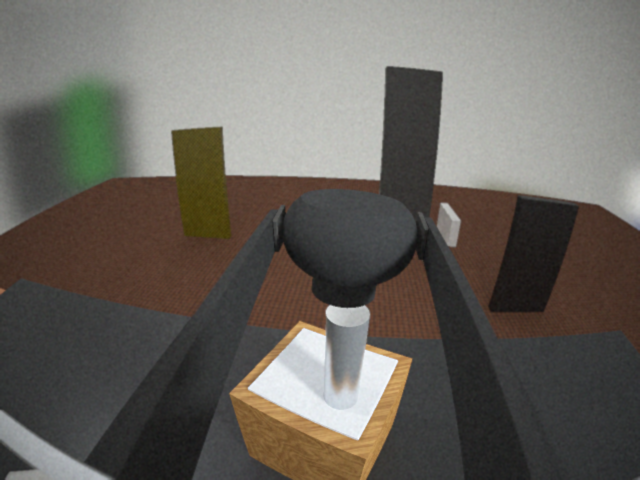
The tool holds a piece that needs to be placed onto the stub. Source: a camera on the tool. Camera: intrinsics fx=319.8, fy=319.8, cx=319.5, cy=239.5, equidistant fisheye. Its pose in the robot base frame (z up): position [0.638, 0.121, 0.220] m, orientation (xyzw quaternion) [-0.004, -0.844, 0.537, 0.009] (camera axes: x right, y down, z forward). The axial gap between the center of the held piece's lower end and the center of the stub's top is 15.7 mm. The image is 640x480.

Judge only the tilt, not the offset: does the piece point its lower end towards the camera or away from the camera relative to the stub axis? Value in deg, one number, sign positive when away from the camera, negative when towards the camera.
-4.7
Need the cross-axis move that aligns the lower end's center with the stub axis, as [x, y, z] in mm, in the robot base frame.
[-3.3, -5.7, 0.0]
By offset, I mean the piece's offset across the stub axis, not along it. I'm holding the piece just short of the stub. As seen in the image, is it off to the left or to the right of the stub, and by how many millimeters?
To the left, 2.6 mm
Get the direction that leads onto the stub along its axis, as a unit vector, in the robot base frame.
[0.00, 0.00, -1.00]
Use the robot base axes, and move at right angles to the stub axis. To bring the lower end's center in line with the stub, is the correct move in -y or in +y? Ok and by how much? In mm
5.7 mm -y
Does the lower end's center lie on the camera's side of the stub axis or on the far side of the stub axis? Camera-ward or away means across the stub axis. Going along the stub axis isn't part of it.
camera's side
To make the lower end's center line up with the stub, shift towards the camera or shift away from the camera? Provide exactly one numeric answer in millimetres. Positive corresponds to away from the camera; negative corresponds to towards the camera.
6.0
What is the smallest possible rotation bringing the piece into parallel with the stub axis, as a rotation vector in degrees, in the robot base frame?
[-4, 4, 0]
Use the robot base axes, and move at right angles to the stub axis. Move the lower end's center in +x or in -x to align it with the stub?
-x
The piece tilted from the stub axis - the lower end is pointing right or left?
left
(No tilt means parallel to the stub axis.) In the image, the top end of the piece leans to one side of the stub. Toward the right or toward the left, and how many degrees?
Toward the right, 3.0°
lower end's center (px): (343, 291)
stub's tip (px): (348, 312)
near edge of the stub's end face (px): (347, 326)
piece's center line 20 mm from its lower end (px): (348, 245)
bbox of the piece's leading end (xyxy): [311, 276, 374, 308]
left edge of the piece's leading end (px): (311, 287)
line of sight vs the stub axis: 52.1°
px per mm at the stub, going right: 2.2
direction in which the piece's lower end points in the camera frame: [-0.07, 0.93, 0.35]
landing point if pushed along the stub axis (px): (341, 320)
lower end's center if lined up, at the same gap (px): (350, 283)
